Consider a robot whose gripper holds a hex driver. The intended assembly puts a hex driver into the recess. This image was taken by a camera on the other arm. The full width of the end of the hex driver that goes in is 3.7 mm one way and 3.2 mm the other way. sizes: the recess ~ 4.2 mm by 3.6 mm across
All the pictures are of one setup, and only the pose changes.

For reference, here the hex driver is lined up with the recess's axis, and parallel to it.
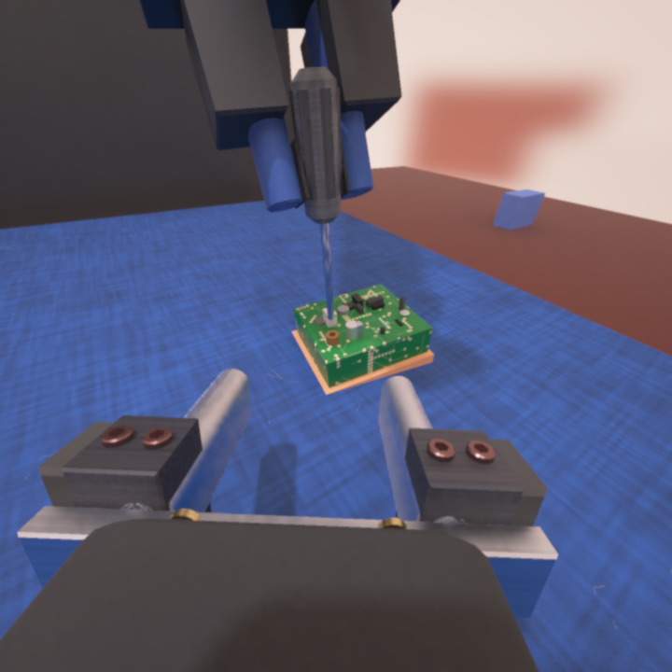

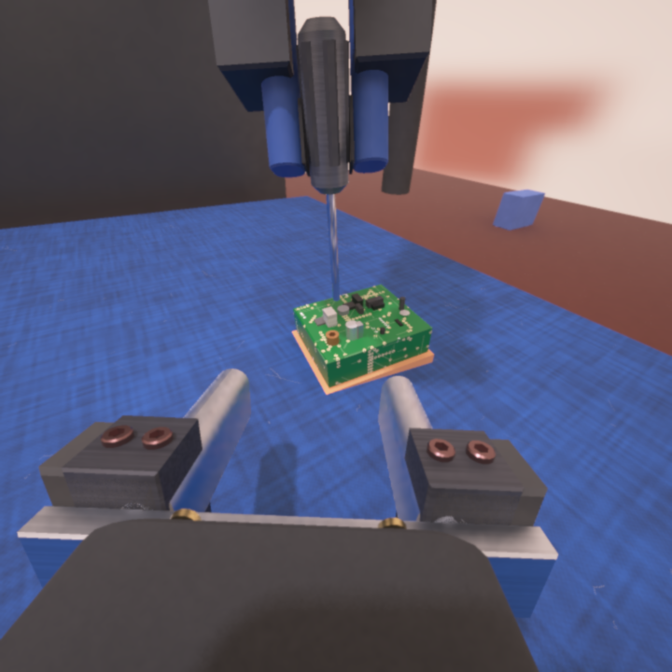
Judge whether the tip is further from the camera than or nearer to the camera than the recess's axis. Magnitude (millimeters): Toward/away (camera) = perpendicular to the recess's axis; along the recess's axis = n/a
1.3 mm further
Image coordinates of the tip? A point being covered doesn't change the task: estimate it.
(336, 299)
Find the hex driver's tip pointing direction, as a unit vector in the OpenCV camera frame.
[0.05, 0.76, 0.65]

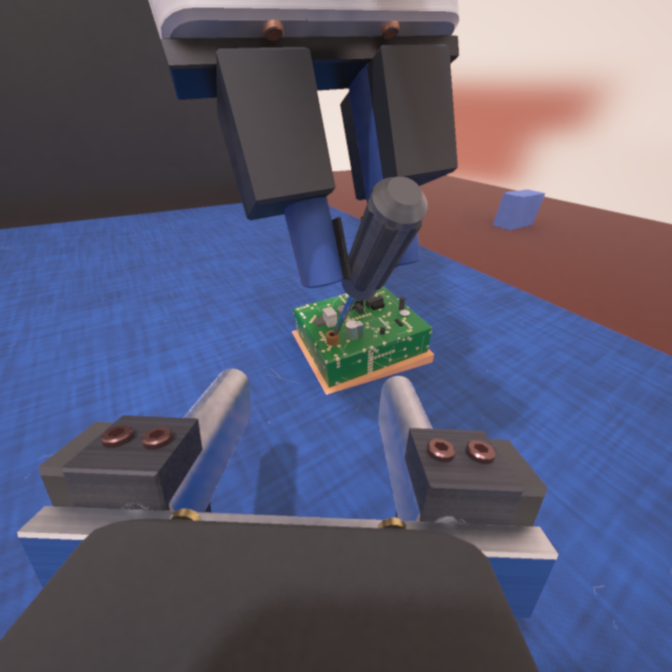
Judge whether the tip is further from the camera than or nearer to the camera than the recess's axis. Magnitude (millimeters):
0.1 mm nearer
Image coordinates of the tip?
(335, 332)
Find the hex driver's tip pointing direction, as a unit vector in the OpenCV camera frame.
[-0.18, 0.32, 0.93]

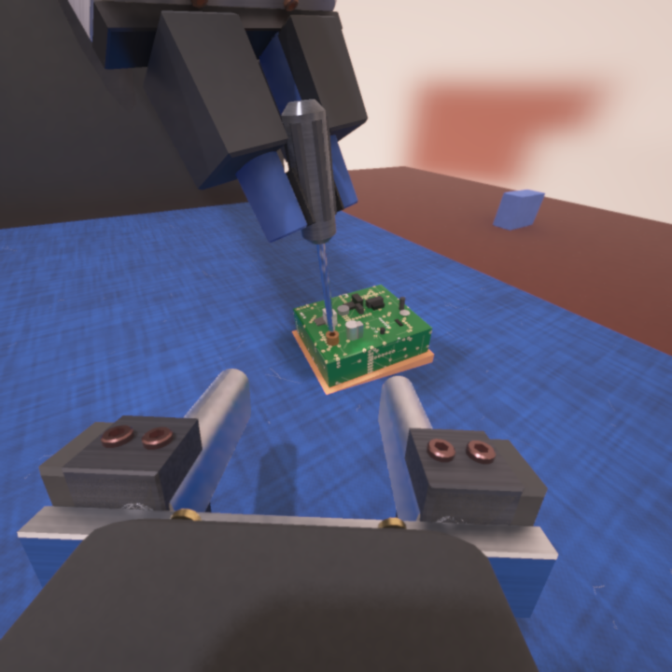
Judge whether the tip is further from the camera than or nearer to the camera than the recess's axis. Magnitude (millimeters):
0.0 mm
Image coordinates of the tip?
(331, 330)
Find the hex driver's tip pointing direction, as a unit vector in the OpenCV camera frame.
[0.09, 0.74, 0.66]

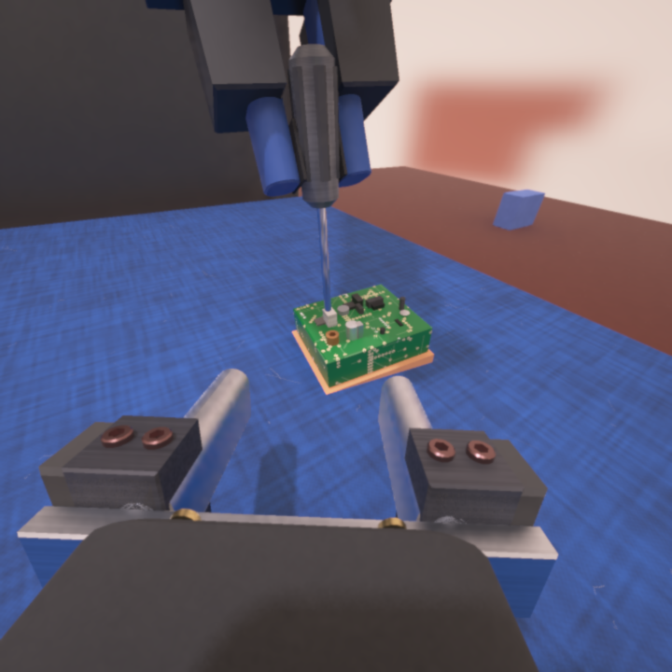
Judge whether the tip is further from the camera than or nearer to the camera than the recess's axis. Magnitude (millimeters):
0.1 mm further
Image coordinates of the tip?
(328, 310)
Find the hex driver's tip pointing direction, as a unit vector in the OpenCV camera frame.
[0.04, 0.79, 0.61]
